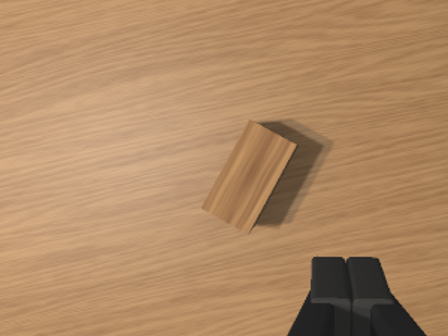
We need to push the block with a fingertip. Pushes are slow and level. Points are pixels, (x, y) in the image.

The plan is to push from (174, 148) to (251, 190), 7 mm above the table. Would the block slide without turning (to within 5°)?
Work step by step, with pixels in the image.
In the image, it goes mostly right.
The center of mass is at (252, 175).
The push's line passes below the center of mass.
Pushing right, below the center of mass, turns it counterclockwise.
Answer: No.
